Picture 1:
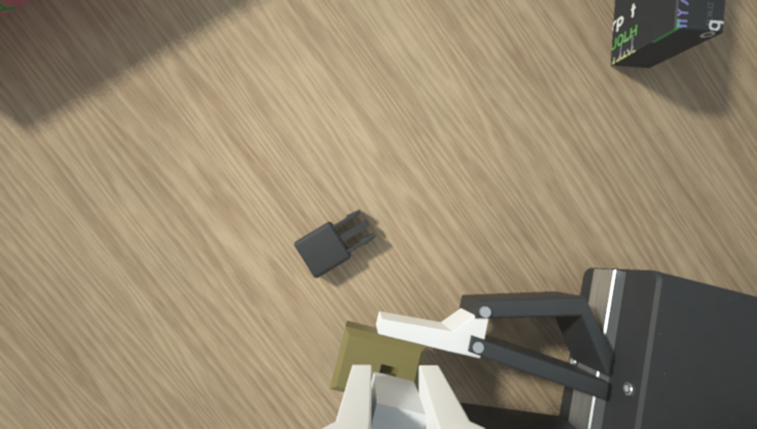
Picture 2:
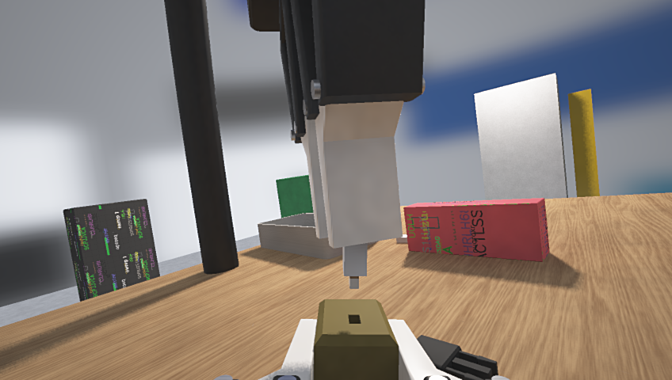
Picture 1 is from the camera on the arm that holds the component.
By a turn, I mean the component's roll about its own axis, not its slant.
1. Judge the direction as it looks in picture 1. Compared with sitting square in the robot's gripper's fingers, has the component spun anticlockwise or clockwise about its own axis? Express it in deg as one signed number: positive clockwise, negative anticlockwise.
+13
